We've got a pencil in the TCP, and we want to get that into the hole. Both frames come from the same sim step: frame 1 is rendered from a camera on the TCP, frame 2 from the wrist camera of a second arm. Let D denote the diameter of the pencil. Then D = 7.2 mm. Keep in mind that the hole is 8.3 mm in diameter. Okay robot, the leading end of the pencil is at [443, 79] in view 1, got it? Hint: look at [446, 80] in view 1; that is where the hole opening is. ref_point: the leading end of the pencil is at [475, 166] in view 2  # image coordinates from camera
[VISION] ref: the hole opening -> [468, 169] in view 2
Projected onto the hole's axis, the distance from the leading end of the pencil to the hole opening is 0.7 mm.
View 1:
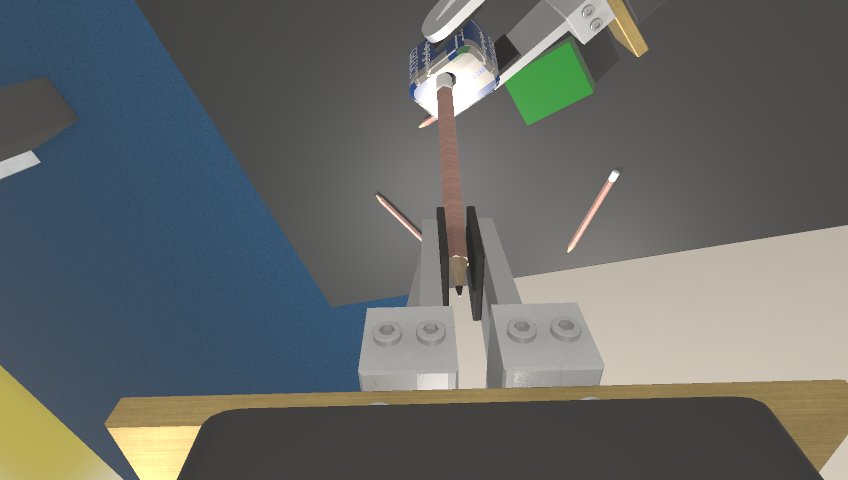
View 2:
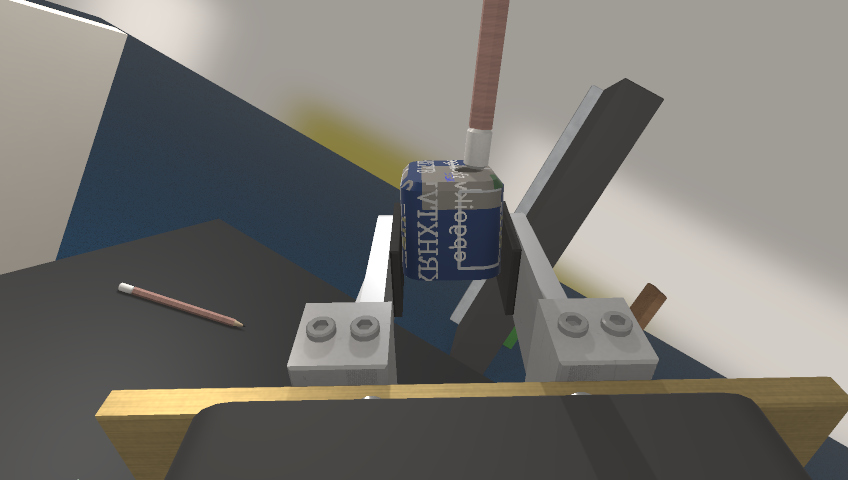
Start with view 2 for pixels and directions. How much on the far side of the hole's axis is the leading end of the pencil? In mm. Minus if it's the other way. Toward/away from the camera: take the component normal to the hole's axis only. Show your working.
View 2: leading end at [475, 166], hole at [468, 169]
View 1: leading end at [443, 79], hole at [446, 80]
Let g be the gap along the axis, d the offset away from view 2's camera, and s the offset to the right in view 2
s ≈ 1.9 mm
In view 2 it looks 0.8 mm out along the axis: 0.98 g + 0.19 d = 0.8
In view 1 it looks -1.3 mm across the axis (right is positive): -0.87 d - 0.49 s = -1.3
Solving: g = 0.7 mm, d = 0.4 mm
Final answer: 0.4

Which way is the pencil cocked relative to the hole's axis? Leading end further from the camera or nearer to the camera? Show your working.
If it were straight, the pencil would be seen about 80° from end-on
It's seen about 76° from end-on
Its rear end leans 80 - 76 = 4° nearer to the camera, so its leading end points further from the camera
Final answer: further

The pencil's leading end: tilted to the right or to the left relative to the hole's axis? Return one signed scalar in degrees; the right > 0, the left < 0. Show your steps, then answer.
Leading end at [475, 166]
30 mm back along its center line: [489, 57]
If it were straight, that would be at [477, 57]
The difference has a component of 11.2 px to the right
At about 3.74 px/mm, that's 11.2 / 3.74 = 3.0 mm
Its rear end leans asin(3.0 / 30) = 6° that way, so its leading end points to the left
Final answer: -6

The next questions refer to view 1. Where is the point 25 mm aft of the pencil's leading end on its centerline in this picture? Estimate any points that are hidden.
[446, 111]

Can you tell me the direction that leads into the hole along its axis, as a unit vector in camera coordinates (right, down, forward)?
[-0.02, -0.82, 0.57]

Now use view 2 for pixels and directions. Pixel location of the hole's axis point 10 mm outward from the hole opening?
[469, 135]

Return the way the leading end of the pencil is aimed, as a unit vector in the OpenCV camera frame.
[-0.08, 0.92, 0.39]

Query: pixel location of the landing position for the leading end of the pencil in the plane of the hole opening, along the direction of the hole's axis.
[475, 169]

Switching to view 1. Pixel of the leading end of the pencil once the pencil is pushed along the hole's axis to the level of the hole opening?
[443, 78]

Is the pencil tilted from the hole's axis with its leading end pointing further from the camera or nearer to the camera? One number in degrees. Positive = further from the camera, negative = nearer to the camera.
7

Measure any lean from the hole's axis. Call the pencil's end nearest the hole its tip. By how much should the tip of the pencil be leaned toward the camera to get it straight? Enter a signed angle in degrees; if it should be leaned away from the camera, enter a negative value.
7°
